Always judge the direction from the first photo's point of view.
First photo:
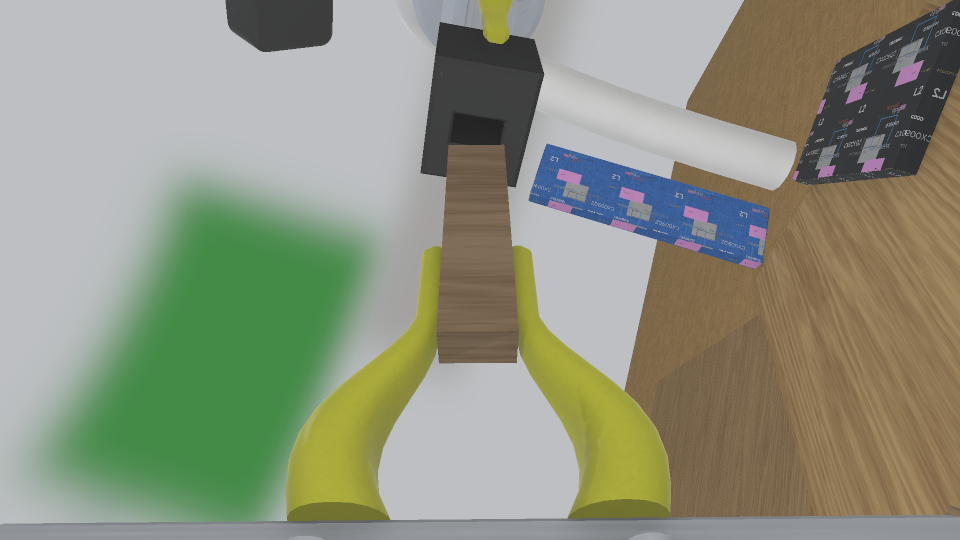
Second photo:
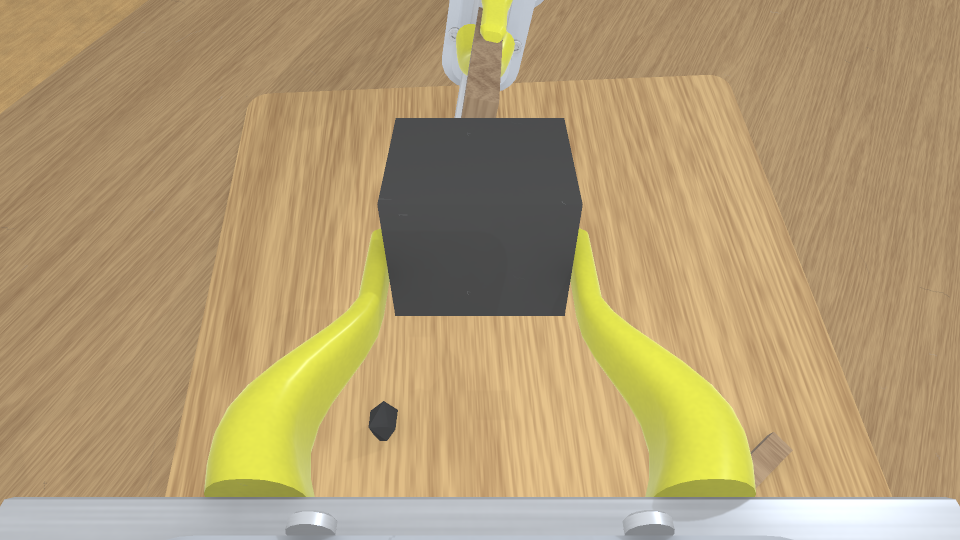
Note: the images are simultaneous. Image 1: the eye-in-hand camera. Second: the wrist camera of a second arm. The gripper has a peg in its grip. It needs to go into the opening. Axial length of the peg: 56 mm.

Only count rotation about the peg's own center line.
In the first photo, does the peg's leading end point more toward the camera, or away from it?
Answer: Away
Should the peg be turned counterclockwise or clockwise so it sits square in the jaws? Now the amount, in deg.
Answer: 0°
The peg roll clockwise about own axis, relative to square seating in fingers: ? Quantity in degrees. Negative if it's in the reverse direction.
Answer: 0
